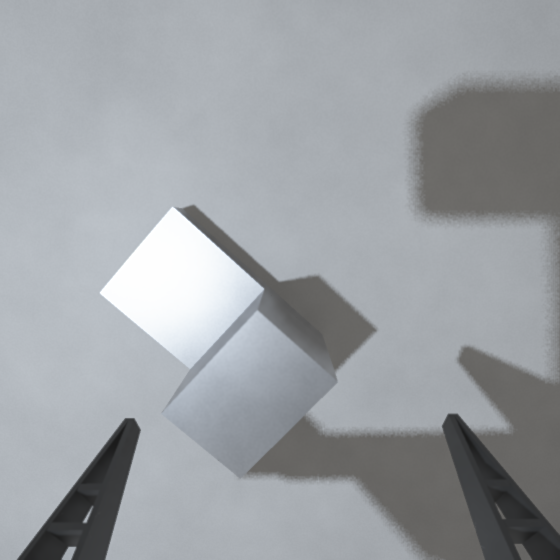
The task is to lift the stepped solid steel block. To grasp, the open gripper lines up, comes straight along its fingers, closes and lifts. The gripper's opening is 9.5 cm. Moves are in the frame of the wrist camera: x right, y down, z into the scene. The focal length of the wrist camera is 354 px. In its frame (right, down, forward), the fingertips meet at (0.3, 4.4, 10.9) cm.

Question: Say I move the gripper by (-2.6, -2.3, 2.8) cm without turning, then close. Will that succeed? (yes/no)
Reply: yes
